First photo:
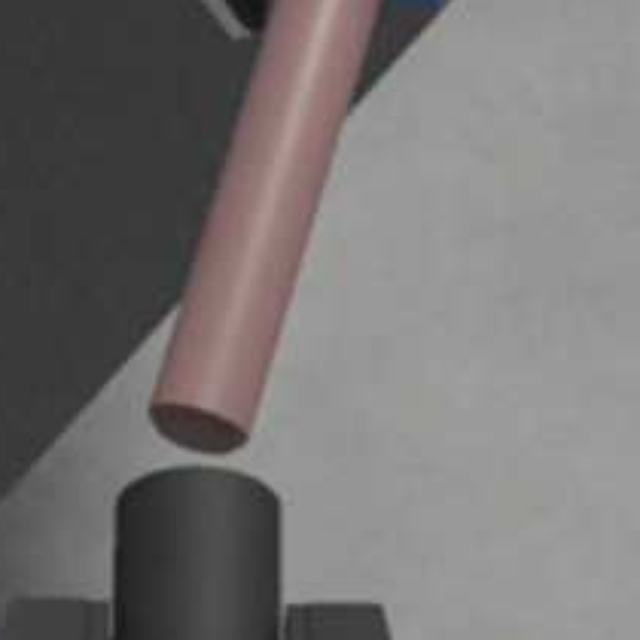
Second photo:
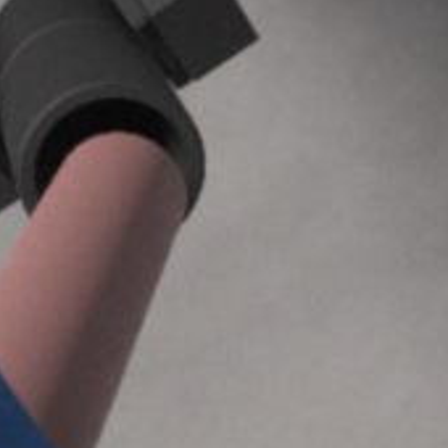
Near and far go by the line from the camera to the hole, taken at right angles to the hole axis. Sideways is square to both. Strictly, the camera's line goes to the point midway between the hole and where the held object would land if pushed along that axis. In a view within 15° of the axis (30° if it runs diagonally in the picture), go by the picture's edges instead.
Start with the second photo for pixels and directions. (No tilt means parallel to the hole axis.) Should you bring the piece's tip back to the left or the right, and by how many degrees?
The left, 16.8°
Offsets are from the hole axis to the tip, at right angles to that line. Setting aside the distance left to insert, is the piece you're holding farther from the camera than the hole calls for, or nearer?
Nearer
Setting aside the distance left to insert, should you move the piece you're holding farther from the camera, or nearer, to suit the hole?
Farther
